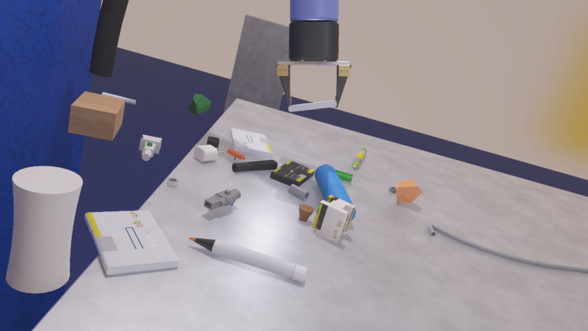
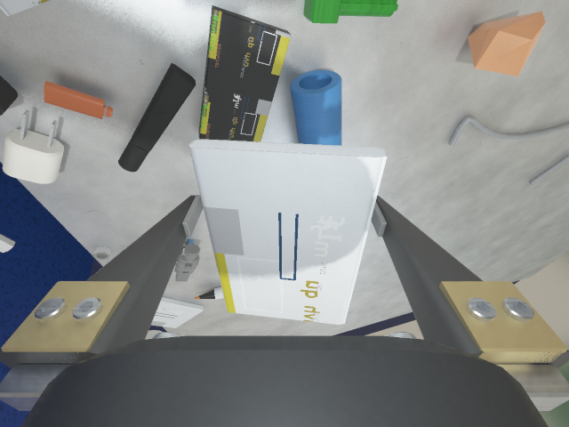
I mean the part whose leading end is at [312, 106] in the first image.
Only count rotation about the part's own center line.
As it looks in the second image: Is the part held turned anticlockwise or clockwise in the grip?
Clockwise

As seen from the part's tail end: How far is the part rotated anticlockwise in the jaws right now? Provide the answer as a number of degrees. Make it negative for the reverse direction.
-7

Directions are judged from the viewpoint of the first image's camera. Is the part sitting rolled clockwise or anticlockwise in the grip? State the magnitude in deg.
7° anticlockwise

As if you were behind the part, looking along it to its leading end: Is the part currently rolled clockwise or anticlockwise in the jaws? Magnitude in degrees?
7° clockwise

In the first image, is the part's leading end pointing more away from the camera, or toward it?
Toward
